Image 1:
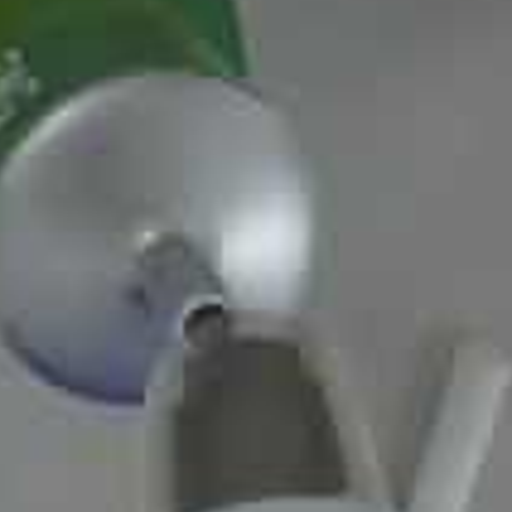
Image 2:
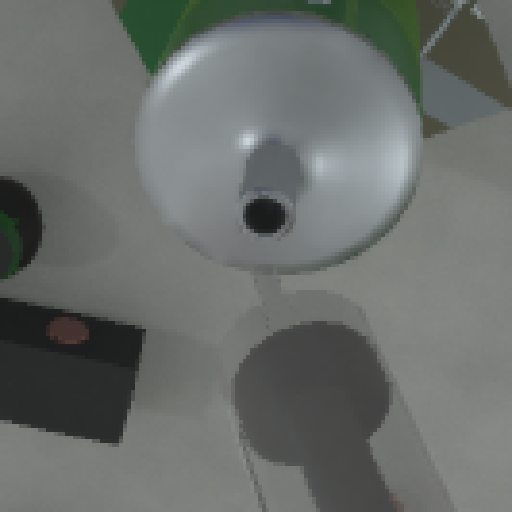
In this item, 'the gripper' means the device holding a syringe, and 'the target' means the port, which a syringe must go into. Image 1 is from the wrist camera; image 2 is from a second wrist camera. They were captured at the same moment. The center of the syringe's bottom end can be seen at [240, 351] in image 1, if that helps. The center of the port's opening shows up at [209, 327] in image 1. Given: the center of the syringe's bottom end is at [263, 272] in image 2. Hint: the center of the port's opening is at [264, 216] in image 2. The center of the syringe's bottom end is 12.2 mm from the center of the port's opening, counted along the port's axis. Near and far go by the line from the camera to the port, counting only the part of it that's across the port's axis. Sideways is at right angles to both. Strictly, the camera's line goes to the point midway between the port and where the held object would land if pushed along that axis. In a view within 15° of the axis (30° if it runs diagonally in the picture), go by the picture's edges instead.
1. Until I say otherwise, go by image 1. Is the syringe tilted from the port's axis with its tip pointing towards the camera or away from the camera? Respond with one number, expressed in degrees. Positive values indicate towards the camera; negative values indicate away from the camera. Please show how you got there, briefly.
Tip at [240, 351]
30 mm back along its center line: [255, 449]
If it were straight, that would be at [330, 495]
The difference has a component of 69.4 px towards the camera
At about 8.15 px/mm, that's 69.4 / 8.15 = 8.5 mm
Its back end leans asin(8.5 / 30) = 16° that way, so its tip points away from the camera
=> -16
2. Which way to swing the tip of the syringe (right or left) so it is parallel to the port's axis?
Left
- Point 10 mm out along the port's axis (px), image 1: [234, 366]
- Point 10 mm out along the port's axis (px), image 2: [258, 247]
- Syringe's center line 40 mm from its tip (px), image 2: [335, 457]
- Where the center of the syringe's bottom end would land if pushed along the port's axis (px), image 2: [270, 233]
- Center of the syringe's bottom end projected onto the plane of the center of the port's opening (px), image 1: [209, 304]
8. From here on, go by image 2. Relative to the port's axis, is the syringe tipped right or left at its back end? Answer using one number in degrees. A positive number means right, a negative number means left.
18
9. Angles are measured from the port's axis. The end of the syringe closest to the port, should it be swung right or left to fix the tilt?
It should be swung right.
